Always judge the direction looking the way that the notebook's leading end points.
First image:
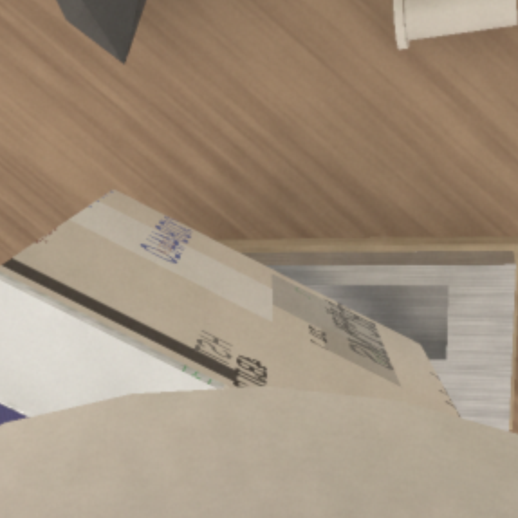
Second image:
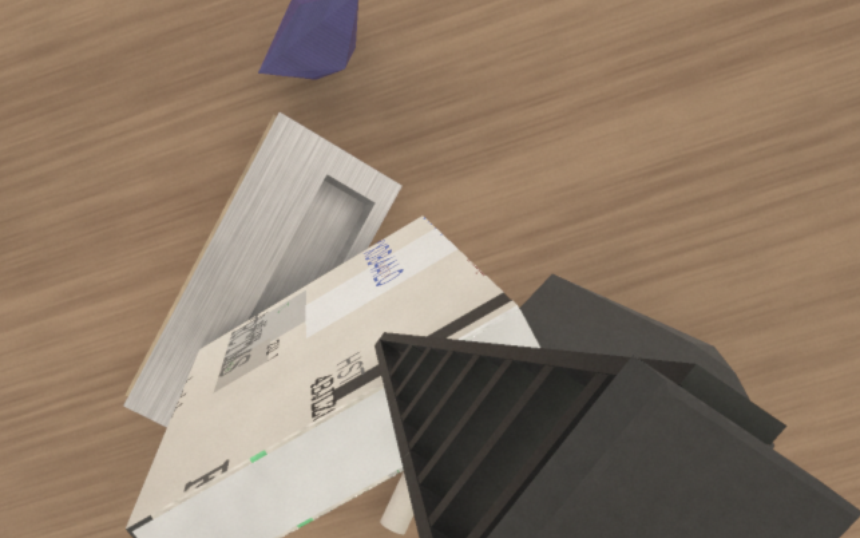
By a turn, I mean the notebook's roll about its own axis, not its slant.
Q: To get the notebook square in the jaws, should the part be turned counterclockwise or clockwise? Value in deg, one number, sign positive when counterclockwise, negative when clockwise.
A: +26
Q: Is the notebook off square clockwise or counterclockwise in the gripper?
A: Clockwise
